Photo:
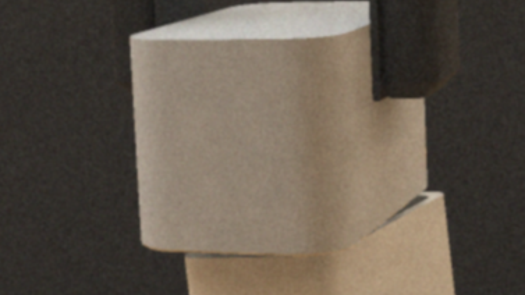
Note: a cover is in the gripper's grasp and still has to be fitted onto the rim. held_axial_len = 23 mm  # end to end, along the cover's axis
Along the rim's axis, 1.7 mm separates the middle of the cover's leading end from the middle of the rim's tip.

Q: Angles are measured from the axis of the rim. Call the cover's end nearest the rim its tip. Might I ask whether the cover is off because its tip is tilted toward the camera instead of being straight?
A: No
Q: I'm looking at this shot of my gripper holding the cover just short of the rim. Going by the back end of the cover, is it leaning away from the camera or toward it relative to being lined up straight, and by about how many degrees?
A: Toward the camera, 2°
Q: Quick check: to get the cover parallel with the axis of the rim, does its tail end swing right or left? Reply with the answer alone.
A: Left
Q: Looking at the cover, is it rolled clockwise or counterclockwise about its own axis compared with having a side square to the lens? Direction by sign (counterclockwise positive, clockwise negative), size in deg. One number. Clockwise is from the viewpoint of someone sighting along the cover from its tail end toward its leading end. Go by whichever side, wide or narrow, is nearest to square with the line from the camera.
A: -19
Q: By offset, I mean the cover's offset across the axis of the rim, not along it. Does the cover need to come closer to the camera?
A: No.
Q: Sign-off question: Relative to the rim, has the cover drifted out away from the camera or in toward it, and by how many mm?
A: In toward the camera, 1.4 mm
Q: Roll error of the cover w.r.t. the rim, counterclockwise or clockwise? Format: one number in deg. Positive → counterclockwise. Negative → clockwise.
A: 7
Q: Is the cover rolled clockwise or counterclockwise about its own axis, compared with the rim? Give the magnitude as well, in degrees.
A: Counterclockwise, 7°
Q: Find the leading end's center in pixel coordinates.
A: (292, 214)
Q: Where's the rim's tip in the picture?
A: (320, 223)
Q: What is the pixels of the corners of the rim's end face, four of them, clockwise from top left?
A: (175, 258), (311, 196), (449, 190), (330, 255)
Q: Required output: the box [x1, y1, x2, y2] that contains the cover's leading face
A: [146, 179, 424, 256]
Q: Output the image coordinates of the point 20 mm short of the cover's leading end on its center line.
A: (284, 41)
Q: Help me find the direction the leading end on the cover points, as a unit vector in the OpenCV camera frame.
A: [0.05, 0.99, 0.14]
